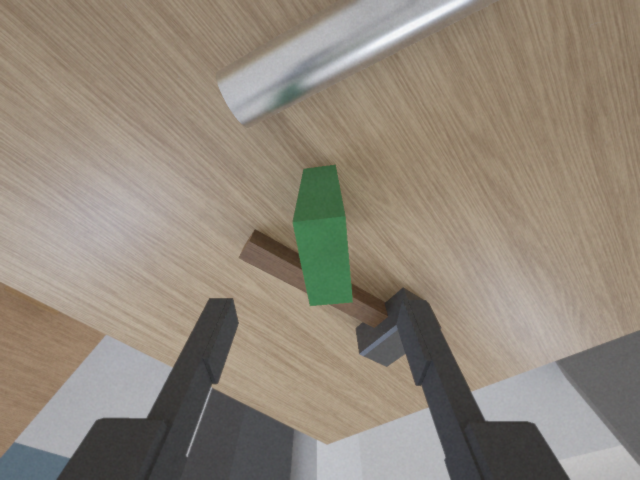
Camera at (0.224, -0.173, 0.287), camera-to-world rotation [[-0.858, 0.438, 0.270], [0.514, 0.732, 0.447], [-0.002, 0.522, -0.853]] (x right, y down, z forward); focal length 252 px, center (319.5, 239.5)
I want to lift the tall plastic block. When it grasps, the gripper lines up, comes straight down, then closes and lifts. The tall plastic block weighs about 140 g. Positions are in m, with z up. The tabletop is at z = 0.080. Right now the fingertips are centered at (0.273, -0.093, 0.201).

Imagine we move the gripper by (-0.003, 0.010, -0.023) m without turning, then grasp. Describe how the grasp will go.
The fingers miss it, and close on air.
